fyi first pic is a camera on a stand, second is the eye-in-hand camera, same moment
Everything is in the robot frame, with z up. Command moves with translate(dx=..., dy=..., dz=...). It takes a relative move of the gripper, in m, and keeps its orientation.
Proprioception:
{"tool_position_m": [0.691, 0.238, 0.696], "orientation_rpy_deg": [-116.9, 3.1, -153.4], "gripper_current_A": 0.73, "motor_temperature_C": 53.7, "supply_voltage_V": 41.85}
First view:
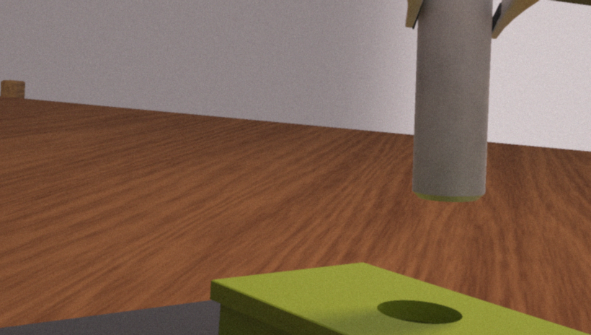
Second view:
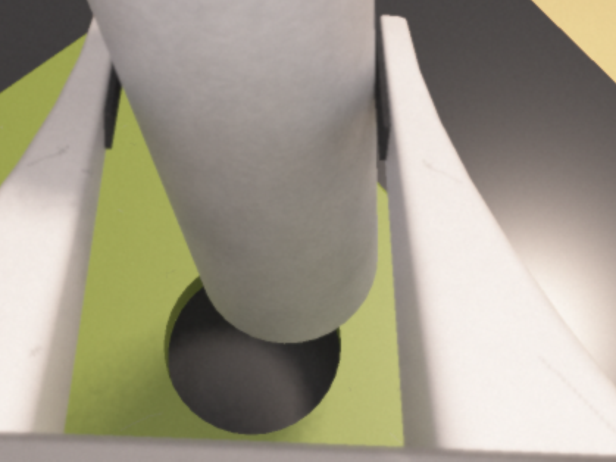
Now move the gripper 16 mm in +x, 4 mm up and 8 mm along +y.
translate(dx=0.016, dy=0.008, dz=0.004)
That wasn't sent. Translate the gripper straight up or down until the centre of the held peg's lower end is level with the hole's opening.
translate(dx=0.000, dy=0.000, dz=-0.036)
